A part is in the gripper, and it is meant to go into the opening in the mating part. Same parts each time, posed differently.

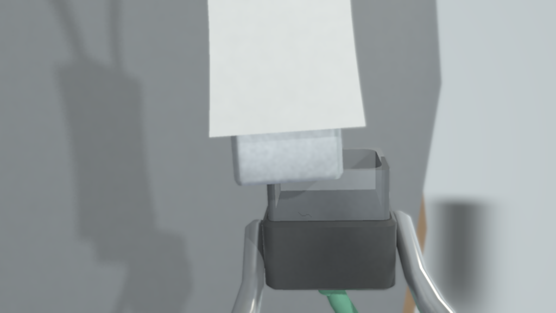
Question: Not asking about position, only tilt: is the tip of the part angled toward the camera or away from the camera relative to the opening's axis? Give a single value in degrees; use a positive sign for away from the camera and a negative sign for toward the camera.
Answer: -5.1
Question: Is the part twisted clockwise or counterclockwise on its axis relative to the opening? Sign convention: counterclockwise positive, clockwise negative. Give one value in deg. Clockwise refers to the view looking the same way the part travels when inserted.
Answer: +8.0
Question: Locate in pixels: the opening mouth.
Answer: (326, 158)

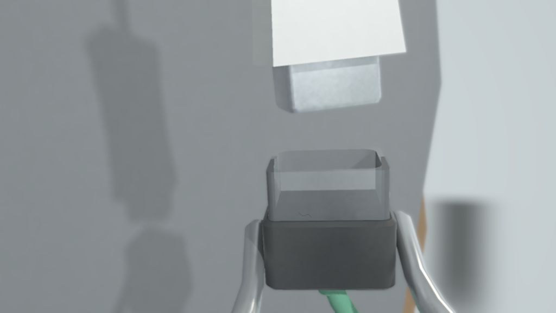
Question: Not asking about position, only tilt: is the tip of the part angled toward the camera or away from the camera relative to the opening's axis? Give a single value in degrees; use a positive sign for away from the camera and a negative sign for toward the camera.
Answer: -1.4
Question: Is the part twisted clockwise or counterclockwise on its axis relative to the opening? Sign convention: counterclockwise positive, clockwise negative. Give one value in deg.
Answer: +17.8
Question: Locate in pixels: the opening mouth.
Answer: (326, 158)

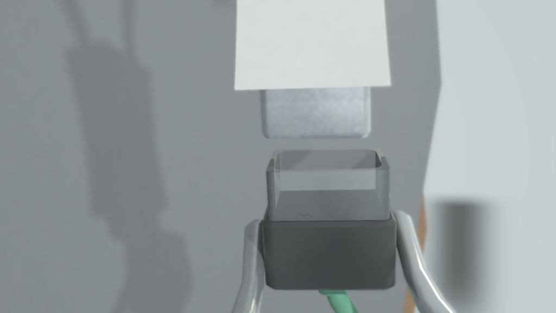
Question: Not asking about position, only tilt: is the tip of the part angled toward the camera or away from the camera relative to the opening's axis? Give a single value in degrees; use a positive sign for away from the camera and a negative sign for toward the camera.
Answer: +0.2
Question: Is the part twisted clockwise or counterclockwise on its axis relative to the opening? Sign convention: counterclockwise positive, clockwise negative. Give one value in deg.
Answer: -4.3
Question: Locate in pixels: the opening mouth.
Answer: (326, 158)
